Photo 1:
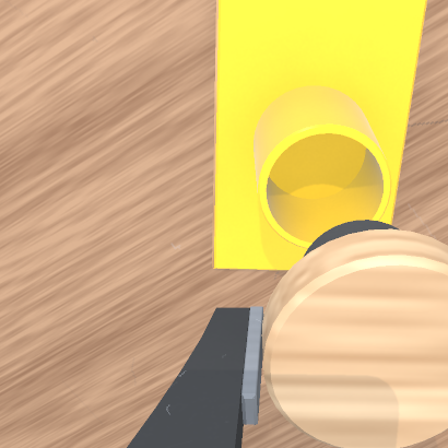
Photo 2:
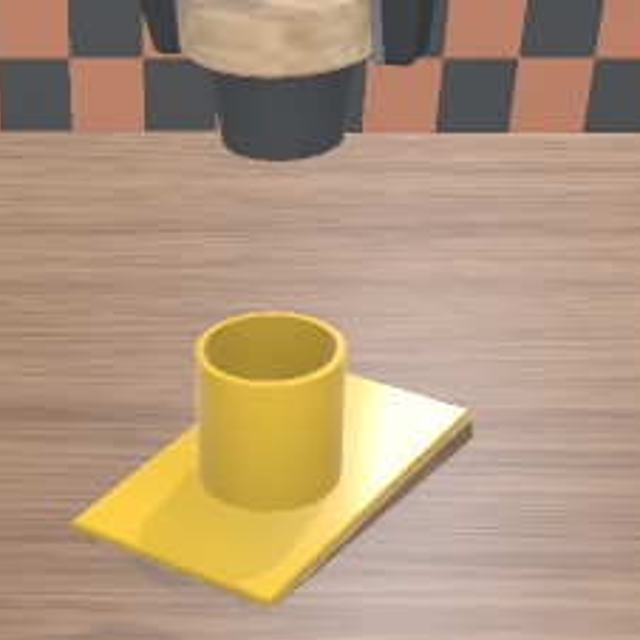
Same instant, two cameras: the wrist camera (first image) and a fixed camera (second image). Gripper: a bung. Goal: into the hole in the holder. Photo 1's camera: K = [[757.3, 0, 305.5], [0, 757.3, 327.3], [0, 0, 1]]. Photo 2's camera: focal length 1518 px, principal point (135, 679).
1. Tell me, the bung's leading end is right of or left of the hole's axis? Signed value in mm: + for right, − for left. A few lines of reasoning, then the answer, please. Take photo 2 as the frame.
Leading end at (283, 136), hole at (270, 347)
Gap along the axis ≈ 41.2 mm
Pushed straight in, it lands at (281, 344)
Its miss has a component of 10.8 px right
Scale that way ≈ 5.15 px/mm
Offset = 10.8 / 5.15 = 2.1 mm
Answer: 2.1
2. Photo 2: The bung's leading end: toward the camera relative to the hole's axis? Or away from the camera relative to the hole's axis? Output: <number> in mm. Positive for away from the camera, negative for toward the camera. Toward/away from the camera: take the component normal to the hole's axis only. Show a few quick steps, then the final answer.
Photo 2: leading end at (283, 136), hole at (270, 347)
Photo 1: leading end at (360, 276), hole at (325, 190)
Let g be the gap along the axis, d the offset away from photo 2's camera, and s the offset to the right in photo 2
s ≈ 2.1 mm
In photo 2 it looks 36.5 mm out along the axis: 0.88 g + 0.48 d = 36.5
In photo 1 it looks 15.7 mm out along the axis: 0.41 g - 0.89 d - 0.2 s = 15.7
Solving: g = 41.0 mm, d = 0.8 mm
Answer: 0.8
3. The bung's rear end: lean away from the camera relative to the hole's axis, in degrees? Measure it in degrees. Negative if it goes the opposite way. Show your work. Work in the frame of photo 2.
If it were straight, the bung would be seen about 68° from end-on
It's seen about 69° from end-on
Its rear end leans 69 - 68 = 1° away from the camera, so its leading end points toward the camera
Answer: 1
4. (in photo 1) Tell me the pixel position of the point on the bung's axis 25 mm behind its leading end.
(383, 361)
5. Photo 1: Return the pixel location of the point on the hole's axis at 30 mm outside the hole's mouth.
(343, 255)
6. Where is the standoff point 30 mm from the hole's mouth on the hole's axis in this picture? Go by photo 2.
(270, 199)
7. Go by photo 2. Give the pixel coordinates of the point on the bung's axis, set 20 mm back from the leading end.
(282, 19)
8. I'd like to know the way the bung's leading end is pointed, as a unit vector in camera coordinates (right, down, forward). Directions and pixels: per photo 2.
[0.07, 0.76, 0.65]
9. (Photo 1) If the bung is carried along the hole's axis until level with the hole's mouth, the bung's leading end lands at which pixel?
(331, 183)
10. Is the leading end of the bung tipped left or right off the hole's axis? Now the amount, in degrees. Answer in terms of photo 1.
Right, 1°
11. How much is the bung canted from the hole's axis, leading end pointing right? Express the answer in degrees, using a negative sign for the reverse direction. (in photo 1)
1
